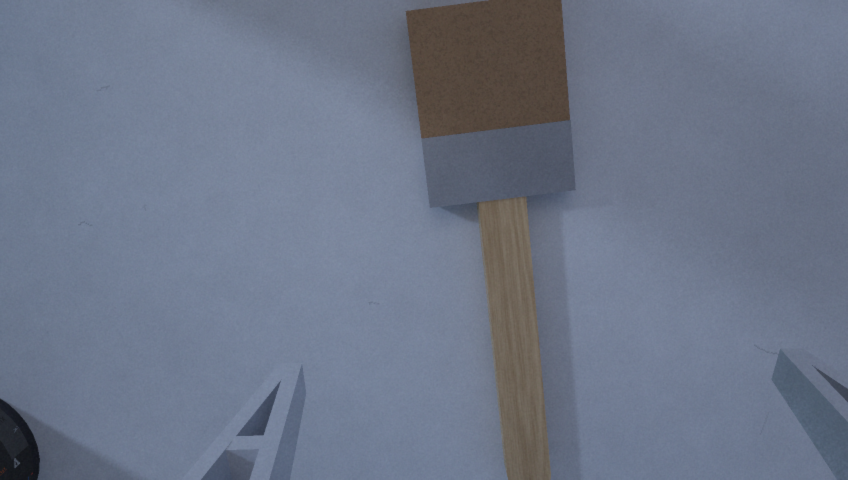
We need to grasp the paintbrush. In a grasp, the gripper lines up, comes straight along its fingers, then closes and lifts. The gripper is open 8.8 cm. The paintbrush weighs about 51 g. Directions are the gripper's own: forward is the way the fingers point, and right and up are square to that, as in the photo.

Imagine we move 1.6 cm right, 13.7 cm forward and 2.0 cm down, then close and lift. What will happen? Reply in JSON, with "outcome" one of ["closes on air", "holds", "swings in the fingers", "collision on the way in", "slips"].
{"outcome": "holds"}

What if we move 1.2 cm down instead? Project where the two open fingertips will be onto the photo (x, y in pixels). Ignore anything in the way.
[311, 427] and [761, 413]

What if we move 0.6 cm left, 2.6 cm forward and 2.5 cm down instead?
[308, 390] and [676, 380]

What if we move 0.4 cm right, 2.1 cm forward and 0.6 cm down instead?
[337, 336] and [738, 324]

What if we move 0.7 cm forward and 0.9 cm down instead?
[314, 391] and [748, 379]
